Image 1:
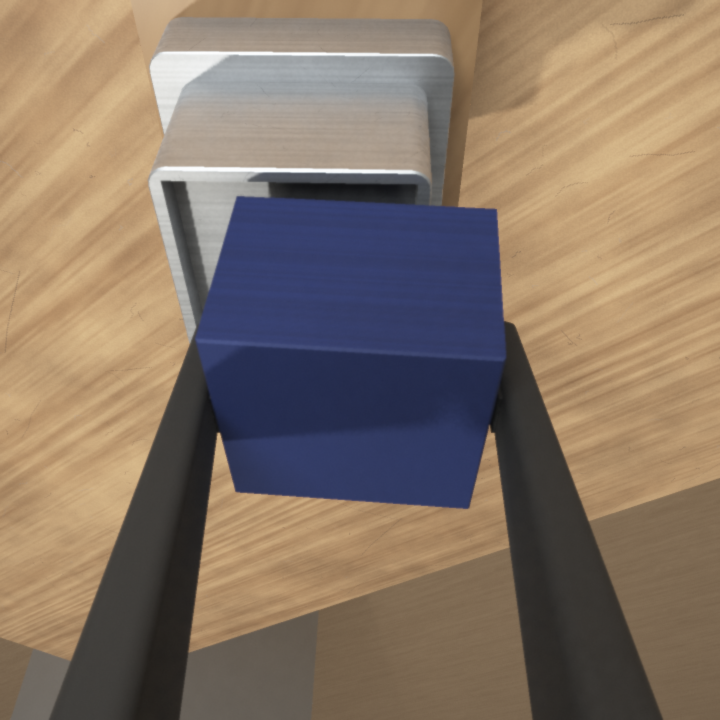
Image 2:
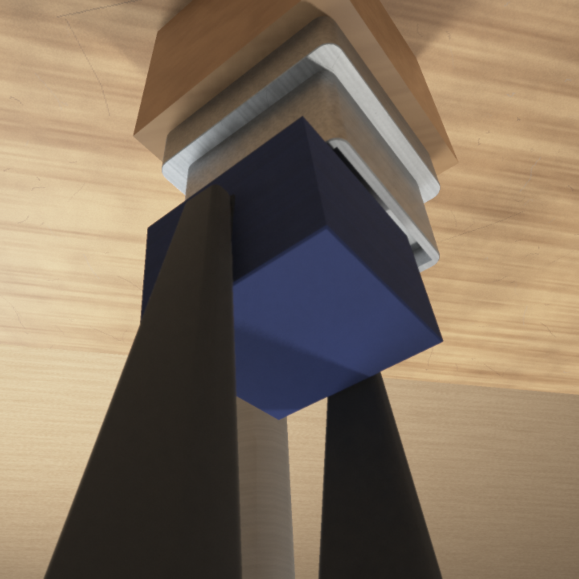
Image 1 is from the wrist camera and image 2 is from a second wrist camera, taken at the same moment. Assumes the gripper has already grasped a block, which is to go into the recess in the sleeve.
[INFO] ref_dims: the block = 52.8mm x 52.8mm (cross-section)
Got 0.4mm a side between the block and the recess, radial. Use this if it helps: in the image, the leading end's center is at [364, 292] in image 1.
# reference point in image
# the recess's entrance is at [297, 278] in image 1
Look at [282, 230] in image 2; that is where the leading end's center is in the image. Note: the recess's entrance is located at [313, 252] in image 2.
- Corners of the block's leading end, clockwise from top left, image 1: [237, 194], [496, 207], [466, 371], [263, 358]
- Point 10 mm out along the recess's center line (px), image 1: [293, 308]
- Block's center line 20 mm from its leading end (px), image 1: [358, 359]
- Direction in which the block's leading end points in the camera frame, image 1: [0.08, -0.77, 0.63]
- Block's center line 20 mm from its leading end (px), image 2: [289, 282]
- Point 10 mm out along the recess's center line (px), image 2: [315, 275]
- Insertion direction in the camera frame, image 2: [-0.04, -0.74, 0.67]
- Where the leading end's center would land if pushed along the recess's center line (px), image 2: [281, 221]
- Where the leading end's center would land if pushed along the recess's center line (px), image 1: [365, 280]

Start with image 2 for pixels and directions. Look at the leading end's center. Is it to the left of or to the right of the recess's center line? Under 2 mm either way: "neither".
Left

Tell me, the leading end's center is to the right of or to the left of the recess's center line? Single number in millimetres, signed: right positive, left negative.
-8.6

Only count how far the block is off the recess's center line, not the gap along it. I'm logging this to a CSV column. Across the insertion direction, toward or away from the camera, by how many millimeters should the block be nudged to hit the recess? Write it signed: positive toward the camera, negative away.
-13.4

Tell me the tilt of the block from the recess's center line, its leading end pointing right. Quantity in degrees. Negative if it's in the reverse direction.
-3

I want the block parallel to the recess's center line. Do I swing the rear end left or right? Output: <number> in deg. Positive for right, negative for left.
-3

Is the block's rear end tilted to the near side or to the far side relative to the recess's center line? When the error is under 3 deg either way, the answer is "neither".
neither
